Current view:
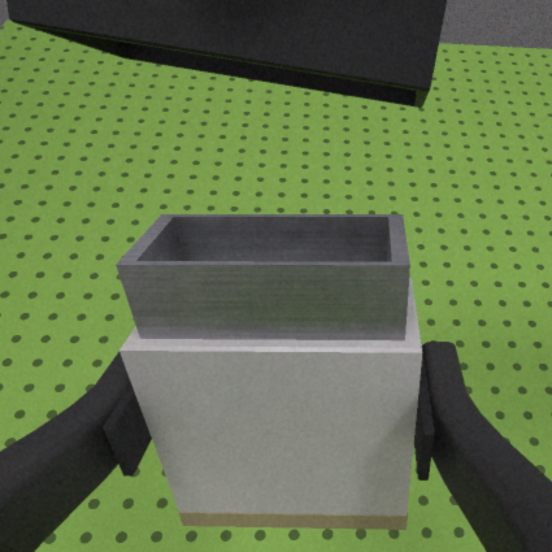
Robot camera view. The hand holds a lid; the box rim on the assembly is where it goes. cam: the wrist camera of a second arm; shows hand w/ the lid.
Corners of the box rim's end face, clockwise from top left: [161, 214], [402, 214], [410, 265], [115, 264]
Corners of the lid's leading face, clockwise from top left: [9, 21], [429, 91], [422, 108], [122, 58]
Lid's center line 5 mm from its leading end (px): [251, 30]
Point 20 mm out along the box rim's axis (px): [257, 109]
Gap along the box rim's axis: 24.9 mm
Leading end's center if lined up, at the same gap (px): [253, 71]
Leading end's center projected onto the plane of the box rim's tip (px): [269, 238]
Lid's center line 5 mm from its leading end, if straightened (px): [244, 29]
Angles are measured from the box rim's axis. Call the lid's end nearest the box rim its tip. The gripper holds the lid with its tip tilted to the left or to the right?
The tip is tilted to the left.
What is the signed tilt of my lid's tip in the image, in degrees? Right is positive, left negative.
-11°
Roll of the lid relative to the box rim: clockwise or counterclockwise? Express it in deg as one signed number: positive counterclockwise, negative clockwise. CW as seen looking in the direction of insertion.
-5
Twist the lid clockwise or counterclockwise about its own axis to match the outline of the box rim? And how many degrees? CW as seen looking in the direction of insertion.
Counterclockwise, 5 deg
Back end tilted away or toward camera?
away
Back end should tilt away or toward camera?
toward
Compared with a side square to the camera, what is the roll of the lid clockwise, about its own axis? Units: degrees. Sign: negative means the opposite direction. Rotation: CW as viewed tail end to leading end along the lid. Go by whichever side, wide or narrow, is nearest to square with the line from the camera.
16
